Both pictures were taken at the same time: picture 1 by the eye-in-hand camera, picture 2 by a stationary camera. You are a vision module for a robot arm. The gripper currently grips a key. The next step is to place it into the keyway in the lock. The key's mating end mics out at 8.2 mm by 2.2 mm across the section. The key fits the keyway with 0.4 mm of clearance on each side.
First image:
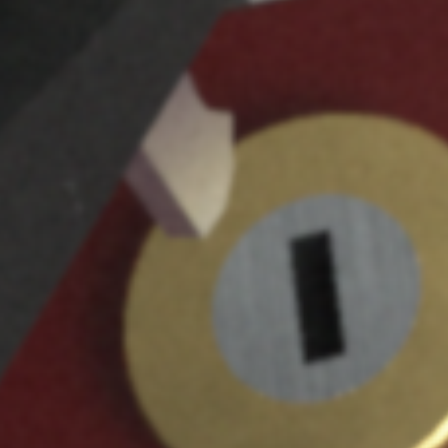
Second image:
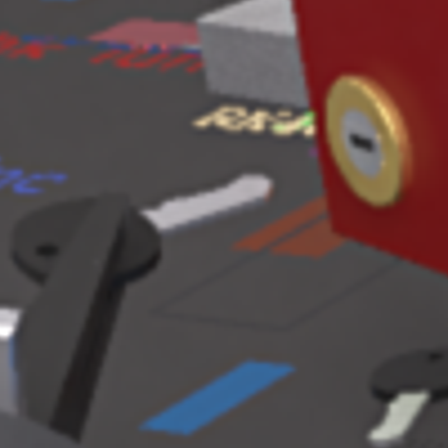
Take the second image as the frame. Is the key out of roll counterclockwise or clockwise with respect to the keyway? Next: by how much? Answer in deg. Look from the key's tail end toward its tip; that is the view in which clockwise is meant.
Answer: clockwise, 18 degrees

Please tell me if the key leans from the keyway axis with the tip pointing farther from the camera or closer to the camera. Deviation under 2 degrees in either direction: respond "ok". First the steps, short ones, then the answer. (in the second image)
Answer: If it were straight, the key would be seen about 64° from end-on
It's seen about 64° from end-on
Its tail end leans 64 - 64 = 0°
=> ok

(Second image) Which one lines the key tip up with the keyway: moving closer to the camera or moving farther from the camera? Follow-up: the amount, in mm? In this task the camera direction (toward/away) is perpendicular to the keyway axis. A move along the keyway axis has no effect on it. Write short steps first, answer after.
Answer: The second image: tip at (268, 184), keyway at (362, 142)
The first image: tip at (211, 188), keyway at (317, 296)
Let g be the gap along the axis, d the offset away from the second image's camera, and s the offset downward in the second image
s ≈ 2.0 mm
In the second image it looks 20.0 mm out along the axis: 0.88 g + 0.47 d = 20.0
In the first image it looks 8.9 mm out along the axis: 0.37 g + 0.93 d + 0.02 s = 8.9
Solving: g = 22.4 mm, d = 0.6 mm
=> closer, 0.6 mm

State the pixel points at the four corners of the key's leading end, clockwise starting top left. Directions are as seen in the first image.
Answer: (198, 167), (233, 169), (225, 208), (189, 207)

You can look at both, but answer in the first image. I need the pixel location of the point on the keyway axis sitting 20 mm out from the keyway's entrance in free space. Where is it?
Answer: (254, 191)

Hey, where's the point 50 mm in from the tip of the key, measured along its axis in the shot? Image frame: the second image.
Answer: (36, 261)

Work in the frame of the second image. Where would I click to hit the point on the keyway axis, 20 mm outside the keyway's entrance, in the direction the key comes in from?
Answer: (275, 171)

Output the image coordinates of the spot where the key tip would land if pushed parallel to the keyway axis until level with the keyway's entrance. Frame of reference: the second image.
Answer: (364, 152)

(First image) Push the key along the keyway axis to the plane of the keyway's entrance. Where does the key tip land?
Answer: (286, 305)

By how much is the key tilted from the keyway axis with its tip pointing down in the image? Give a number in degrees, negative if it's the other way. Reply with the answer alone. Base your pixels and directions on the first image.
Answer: 0

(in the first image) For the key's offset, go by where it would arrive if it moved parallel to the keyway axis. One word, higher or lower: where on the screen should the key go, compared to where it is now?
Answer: higher

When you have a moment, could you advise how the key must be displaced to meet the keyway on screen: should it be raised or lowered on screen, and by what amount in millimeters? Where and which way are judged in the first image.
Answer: Raised, 0.6 mm

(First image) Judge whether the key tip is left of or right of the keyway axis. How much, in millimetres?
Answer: left, 2.0 mm

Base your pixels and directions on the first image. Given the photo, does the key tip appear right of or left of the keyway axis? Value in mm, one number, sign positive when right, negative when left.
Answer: -2.0
